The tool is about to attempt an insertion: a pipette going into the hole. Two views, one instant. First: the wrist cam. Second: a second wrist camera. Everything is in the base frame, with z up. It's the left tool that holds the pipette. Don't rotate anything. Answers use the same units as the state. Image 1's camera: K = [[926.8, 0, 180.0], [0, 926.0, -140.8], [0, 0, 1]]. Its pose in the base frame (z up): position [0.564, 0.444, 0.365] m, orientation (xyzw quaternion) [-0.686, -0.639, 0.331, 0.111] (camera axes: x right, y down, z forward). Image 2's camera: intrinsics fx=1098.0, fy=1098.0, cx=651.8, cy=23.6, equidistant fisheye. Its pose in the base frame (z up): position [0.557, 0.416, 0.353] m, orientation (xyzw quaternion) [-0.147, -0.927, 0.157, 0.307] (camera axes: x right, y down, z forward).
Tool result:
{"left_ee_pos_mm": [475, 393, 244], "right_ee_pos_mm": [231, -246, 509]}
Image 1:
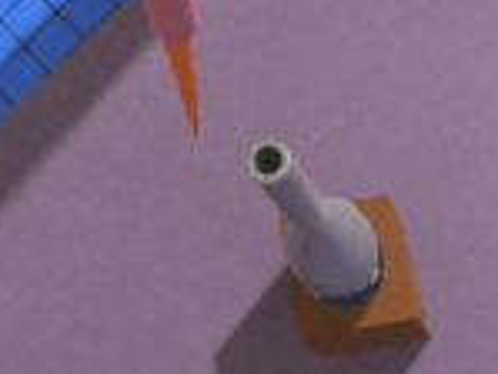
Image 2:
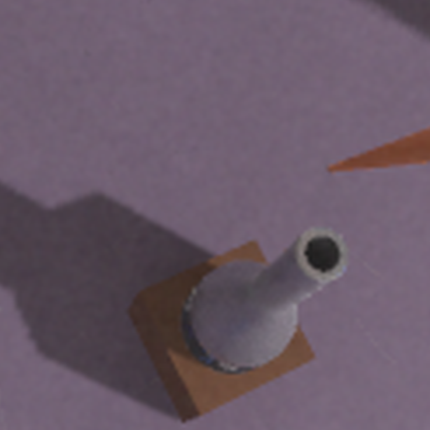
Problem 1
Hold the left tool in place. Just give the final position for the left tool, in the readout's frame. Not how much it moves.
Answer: [475, 393, 244]
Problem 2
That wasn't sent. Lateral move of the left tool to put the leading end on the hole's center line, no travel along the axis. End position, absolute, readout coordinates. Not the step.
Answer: [476, 406, 244]
